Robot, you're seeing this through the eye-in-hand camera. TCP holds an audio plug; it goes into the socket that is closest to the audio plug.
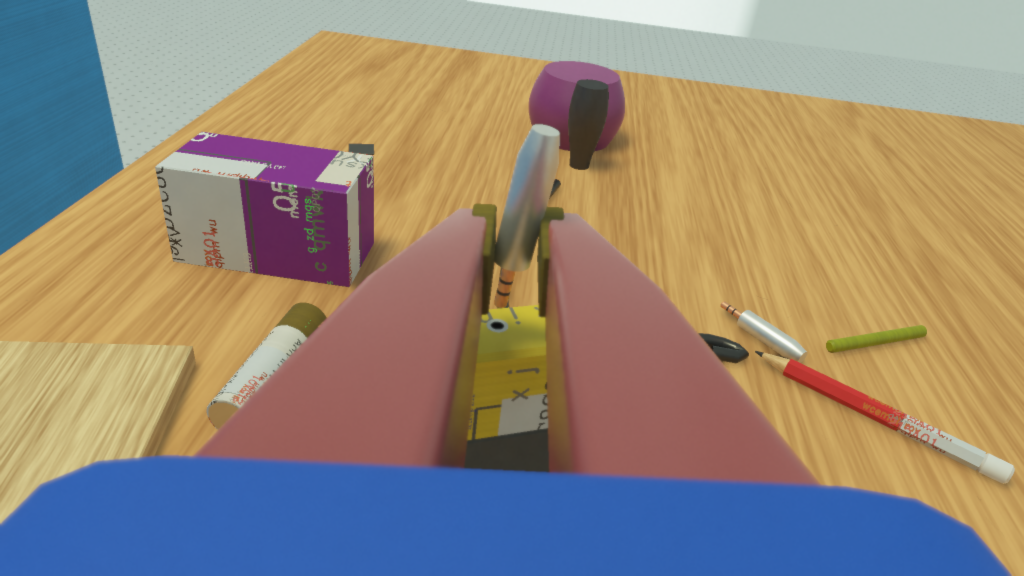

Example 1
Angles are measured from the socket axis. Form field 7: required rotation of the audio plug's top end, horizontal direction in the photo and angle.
Left, 6.8°

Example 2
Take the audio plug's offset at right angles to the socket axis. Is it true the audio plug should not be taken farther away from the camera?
No

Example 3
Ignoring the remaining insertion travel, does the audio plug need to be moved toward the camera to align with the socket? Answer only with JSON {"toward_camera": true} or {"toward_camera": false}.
{"toward_camera": false}

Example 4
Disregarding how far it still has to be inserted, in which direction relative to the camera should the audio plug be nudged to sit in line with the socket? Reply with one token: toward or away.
away
